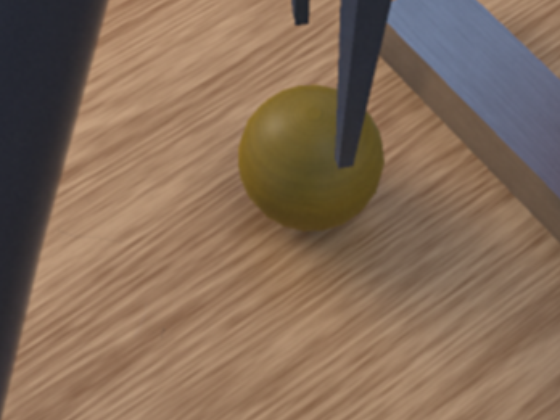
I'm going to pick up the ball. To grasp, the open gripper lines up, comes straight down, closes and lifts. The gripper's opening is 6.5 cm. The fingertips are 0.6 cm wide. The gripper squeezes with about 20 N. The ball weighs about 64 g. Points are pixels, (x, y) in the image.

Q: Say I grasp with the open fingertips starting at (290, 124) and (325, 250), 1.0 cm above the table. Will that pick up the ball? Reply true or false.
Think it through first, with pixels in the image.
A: Way in: clear.
The fingers overlap it by 4.9 cm from their tips.
Width at the pads: 5.9 cm
Once gripped, the pads press on it head-on.
Weight: about 64 g
Center of mass: (311, 157), 0.1 cm horizontally from the middle of where it's gripped
The pads can hold that.
Answer: true
